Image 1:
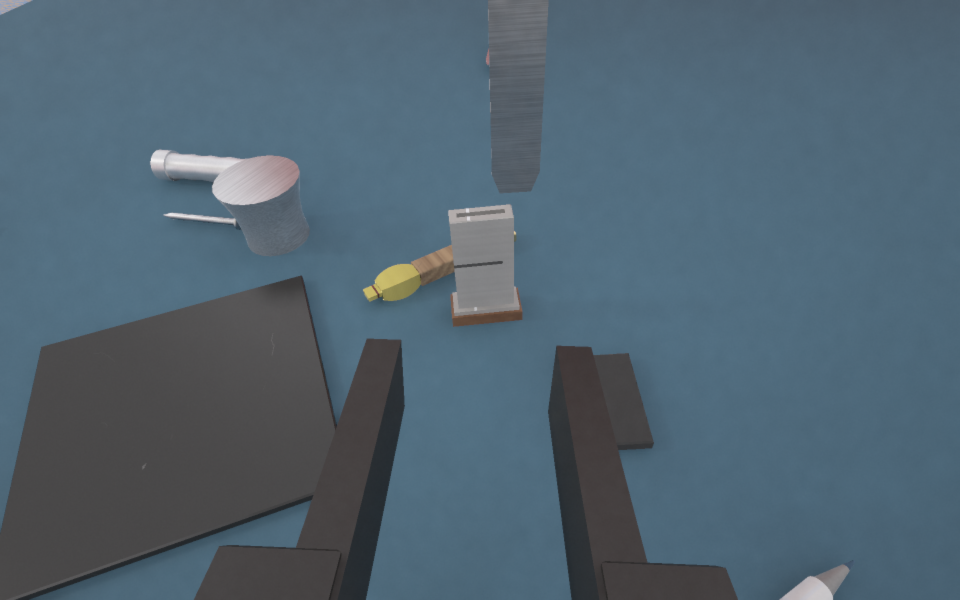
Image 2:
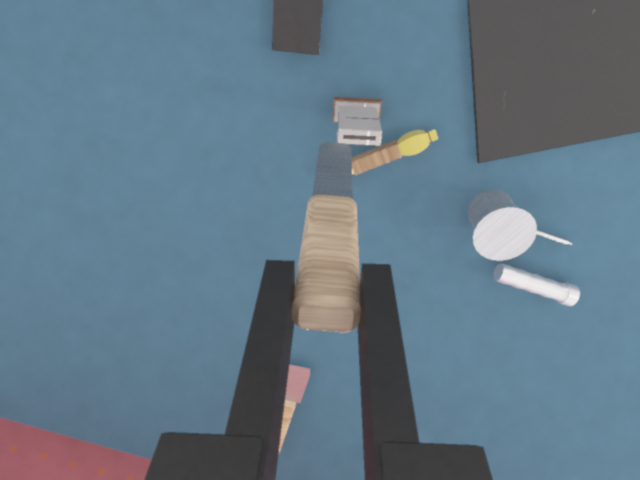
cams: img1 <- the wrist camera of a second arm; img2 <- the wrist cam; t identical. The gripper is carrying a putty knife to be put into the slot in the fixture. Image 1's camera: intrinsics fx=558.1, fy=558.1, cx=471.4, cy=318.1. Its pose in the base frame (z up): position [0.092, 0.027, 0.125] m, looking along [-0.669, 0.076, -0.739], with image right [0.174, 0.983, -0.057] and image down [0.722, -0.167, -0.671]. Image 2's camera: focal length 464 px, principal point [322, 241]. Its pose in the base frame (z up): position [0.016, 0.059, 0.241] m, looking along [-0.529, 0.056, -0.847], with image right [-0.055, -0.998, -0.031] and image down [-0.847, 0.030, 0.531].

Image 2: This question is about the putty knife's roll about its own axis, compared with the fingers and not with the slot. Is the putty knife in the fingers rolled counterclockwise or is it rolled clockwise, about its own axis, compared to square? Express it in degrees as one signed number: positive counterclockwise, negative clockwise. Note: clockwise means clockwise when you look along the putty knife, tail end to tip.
-3
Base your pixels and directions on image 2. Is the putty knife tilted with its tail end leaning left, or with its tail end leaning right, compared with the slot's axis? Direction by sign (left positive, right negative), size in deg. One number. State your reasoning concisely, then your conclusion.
Tip at [335, 143]
50 mm back along its center line: [333, 183]
If it were straight, that would be at [334, 184]
The difference has a component of 1.4 px left
At about 2.34 px/mm, that's 1.4 / 2.34 = 0.6 mm
Its tail end leans asin(0.6 / 50) = 1° that way, so its tip points right
=> +1
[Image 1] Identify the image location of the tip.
[515, 191]
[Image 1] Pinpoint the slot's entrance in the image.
[480, 213]
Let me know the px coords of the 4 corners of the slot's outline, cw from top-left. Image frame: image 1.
[456, 213], [504, 208], [505, 212], [456, 217]
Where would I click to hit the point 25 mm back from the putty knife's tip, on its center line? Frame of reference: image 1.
[516, 125]
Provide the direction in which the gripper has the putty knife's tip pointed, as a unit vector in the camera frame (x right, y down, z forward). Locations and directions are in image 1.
[0.04, 0.67, 0.74]
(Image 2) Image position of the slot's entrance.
[359, 137]
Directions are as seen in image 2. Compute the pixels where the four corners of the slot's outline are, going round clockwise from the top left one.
[343, 134], [376, 136], [375, 140], [343, 138]
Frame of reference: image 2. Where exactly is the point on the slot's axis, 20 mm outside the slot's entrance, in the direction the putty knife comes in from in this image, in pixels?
[361, 151]
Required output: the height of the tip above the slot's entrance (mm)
6.8
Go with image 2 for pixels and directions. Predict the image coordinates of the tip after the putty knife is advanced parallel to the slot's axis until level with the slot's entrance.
[335, 138]
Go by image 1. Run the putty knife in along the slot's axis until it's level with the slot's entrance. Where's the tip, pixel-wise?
[515, 207]
